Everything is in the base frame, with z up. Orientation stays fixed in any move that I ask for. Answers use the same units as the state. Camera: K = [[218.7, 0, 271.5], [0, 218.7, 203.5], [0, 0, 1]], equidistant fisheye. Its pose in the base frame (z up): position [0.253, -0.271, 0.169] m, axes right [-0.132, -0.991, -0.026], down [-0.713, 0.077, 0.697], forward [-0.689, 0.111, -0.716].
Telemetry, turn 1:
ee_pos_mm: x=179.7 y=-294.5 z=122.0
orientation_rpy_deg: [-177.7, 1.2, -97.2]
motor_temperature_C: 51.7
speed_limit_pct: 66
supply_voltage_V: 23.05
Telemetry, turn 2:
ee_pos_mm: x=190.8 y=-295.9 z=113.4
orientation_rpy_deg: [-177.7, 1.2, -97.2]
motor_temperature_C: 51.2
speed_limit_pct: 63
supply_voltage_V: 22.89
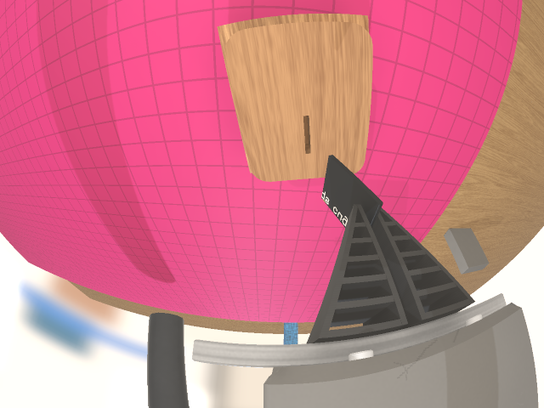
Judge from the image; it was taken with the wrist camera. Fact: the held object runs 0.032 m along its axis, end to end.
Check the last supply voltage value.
22.89 V
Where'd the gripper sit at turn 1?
x=179.7 y=-294.5 z=122.0
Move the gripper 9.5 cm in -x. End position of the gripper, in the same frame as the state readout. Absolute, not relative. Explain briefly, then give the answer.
Now at x=190.8 y=-295.9 z=113.4
Move by x=-95.0 y=0.0 z=0.0
x: 190.8 - 95.0 = 95.8
y: -295.9 + 0.0 = -295.9
z: 113.4 + 0.0 = 113.4
Final answer: x=95.8 y=-295.9 z=113.4
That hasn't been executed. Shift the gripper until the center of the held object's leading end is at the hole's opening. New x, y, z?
x=193.3 y=-291.2 z=75.2
